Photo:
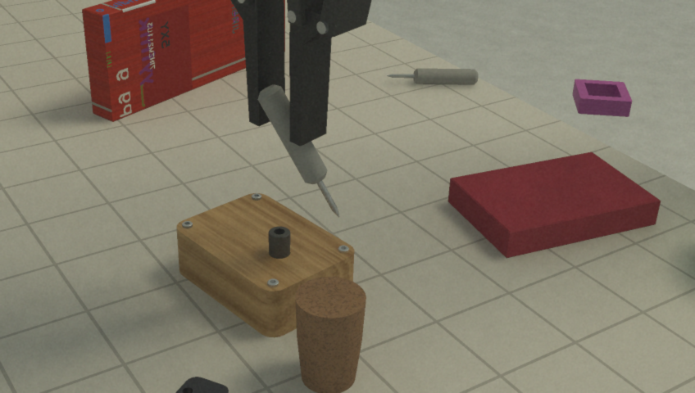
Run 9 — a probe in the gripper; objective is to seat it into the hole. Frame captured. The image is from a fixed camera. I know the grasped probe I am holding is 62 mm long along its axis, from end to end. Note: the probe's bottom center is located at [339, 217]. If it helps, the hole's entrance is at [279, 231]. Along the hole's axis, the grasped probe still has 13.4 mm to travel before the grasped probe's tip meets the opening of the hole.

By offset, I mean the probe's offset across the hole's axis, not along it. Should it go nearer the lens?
No

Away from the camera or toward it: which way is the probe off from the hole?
toward

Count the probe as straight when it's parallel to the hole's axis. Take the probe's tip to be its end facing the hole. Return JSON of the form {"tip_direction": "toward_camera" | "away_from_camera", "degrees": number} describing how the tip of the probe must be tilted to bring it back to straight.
{"tip_direction": "away_from_camera", "degrees": 10}

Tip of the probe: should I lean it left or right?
Left.

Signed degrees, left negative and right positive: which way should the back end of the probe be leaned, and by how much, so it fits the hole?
+29°

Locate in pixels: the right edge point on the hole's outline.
[285, 231]

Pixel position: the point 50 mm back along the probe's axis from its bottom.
[282, 115]

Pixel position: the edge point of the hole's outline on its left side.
[273, 231]

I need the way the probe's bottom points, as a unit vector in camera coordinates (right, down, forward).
[0.46, 0.83, 0.31]

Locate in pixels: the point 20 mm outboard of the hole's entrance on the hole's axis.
[279, 191]

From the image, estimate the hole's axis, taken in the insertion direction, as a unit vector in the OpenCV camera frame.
[-0.03, 0.87, 0.49]

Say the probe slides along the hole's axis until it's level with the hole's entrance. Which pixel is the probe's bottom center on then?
[338, 243]

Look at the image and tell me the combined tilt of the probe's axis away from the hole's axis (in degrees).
30°
